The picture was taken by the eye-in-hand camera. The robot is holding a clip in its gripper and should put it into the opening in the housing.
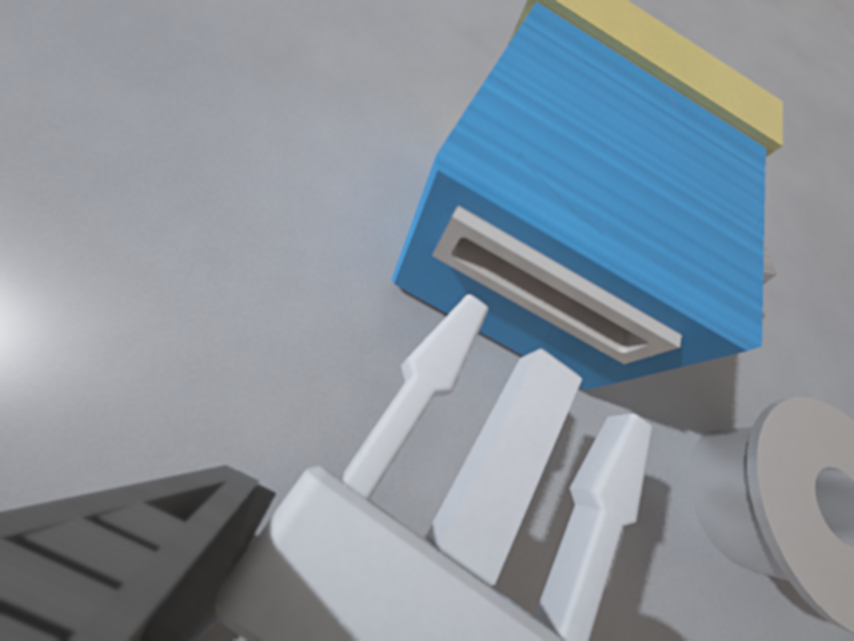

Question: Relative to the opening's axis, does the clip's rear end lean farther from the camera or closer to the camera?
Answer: Closer
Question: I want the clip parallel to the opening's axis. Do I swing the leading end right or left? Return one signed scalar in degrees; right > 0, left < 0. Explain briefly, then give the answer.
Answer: Leading end at (550, 365)
30 mm back along its center line: (450, 574)
If it were straight, that would be at (480, 592)
The difference has a component of 34.7 px left
At about 9.38 px/mm, that's 34.7 / 9.38 = 3.7 mm
Its rear end leans asin(3.7 / 30) = 7° that way, so its leading end points right
=> -7
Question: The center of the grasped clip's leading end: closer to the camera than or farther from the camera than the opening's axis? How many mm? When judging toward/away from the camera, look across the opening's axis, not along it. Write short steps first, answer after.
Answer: Leading end at (550, 365), opening at (547, 298)
Gap along the axis ≈ 13.3 mm
Pushed straight in, it lands at (571, 296)
Its miss has a component of 8.1 px closer to the camera
Scale that way ≈ 3.47 px/mm
Offset = 8.1 / 3.47 = 2.3 mm
=> Closer, 2.3 mm
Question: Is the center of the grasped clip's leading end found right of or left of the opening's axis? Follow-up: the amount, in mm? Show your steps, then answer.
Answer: Leading end at (550, 365), opening at (547, 298)
Gap along the axis ≈ 13.3 mm
Pushed straight in, it lands at (571, 296)
Its miss has a component of 22.3 px right
Scale that way ≈ 6.19 px/mm
Offset = 22.3 / 6.19 = 3.6 mm
=> Right, 3.6 mm
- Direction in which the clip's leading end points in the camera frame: [0.52, -0.74, 0.42]
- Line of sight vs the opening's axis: 55 deg
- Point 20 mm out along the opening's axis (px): (512, 402)
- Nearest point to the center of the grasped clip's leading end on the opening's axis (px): (525, 363)
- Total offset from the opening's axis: 4.3 mm
